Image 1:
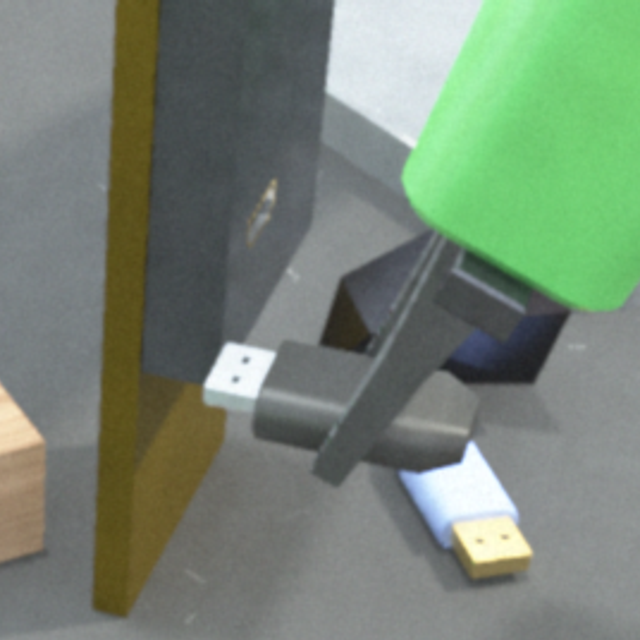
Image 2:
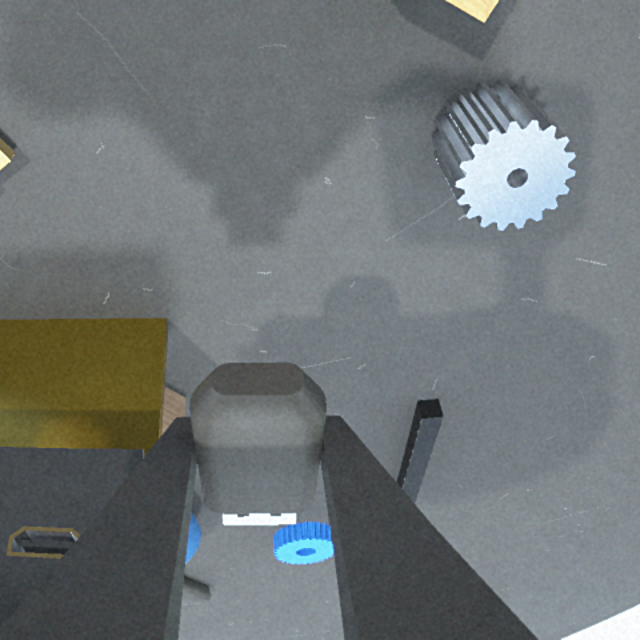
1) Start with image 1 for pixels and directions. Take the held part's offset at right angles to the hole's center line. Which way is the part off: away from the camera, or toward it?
toward

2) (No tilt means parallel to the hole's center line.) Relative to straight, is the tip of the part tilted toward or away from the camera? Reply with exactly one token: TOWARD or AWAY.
TOWARD

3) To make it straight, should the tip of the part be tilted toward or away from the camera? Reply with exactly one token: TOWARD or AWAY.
AWAY

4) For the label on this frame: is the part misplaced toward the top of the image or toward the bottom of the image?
Bottom

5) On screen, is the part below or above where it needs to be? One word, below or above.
below
